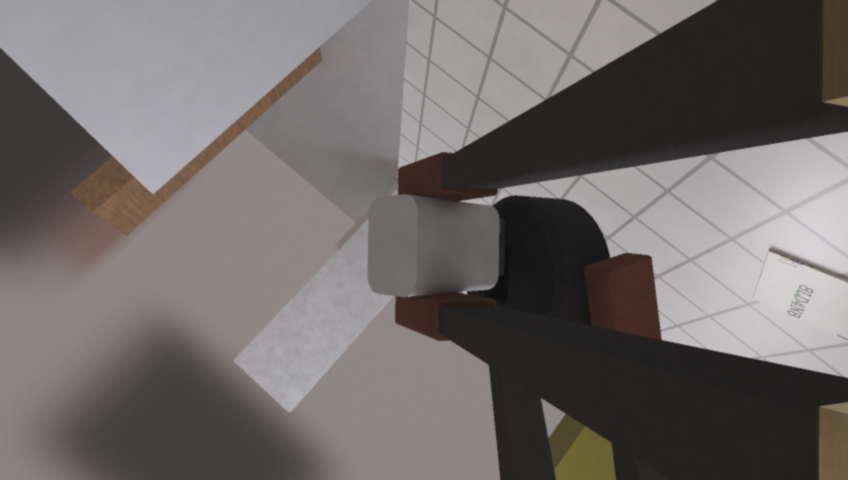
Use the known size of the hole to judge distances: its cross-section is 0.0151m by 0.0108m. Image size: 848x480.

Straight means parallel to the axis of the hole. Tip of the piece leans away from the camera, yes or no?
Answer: Yes

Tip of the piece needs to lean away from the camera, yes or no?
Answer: No

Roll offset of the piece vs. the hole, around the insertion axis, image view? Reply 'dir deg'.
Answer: ccw 4

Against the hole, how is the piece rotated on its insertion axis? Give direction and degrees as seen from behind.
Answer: Anticlockwise 4°

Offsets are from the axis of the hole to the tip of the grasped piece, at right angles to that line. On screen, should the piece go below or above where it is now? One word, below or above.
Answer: below

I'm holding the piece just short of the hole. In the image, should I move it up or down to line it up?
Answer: down
